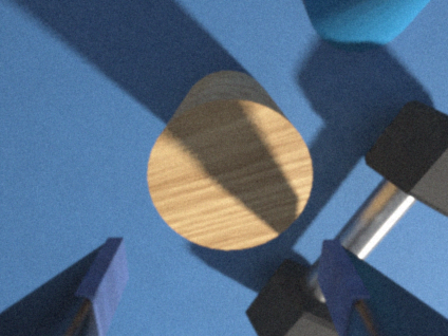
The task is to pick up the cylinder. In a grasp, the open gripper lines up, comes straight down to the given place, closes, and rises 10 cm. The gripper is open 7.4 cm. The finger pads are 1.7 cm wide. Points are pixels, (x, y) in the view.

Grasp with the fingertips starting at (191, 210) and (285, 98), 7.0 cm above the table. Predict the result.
It's held firmly, and lifts cleanly.
